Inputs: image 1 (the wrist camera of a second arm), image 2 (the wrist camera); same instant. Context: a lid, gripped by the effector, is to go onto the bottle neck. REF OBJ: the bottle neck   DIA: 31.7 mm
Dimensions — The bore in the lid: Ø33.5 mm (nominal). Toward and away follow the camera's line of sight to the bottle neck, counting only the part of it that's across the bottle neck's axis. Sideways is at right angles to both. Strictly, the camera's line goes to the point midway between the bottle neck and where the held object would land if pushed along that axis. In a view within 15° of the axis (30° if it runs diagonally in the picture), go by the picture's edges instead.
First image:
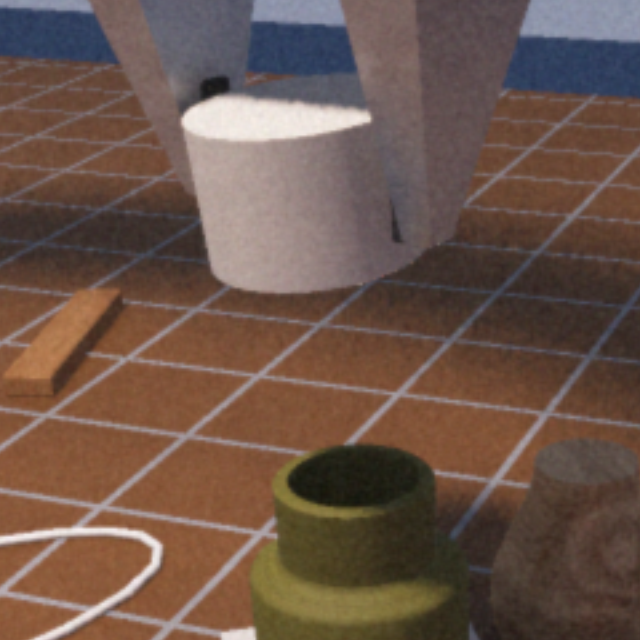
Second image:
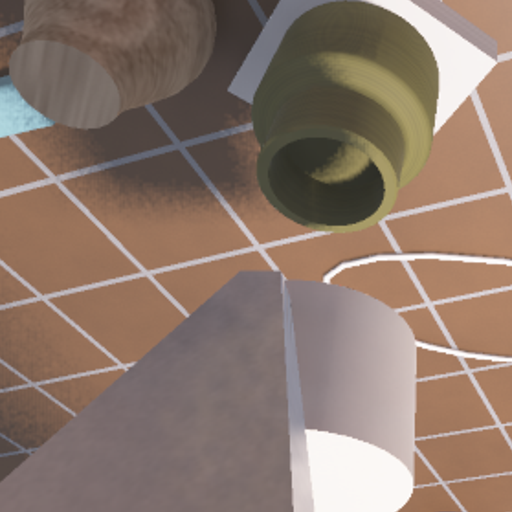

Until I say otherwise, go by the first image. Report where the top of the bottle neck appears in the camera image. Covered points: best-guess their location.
[353, 477]
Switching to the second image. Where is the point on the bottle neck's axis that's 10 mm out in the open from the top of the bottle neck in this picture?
[318, 213]
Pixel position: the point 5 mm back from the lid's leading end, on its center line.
[302, 373]
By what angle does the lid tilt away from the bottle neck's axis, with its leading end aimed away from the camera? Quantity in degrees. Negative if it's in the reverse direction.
-1
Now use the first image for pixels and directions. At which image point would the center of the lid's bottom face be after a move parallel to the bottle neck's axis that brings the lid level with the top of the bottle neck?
[336, 487]
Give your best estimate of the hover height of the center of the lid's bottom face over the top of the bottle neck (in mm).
45 mm
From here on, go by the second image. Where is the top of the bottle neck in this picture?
[327, 184]
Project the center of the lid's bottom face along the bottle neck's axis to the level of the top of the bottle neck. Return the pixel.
[350, 184]
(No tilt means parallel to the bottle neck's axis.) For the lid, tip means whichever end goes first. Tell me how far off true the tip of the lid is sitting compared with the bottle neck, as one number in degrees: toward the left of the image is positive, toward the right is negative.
5°
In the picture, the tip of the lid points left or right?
left
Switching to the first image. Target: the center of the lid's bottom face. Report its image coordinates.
[320, 252]
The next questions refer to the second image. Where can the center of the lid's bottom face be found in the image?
[306, 348]
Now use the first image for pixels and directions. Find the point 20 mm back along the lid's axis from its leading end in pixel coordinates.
[302, 135]
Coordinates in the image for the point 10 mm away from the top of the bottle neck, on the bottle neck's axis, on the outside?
[350, 429]
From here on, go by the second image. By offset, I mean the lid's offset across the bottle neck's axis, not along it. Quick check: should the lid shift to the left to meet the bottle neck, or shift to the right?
It should shift to the left.
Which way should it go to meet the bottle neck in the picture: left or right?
Left
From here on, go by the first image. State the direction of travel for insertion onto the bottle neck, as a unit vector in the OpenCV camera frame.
[0.02, 0.83, 0.56]
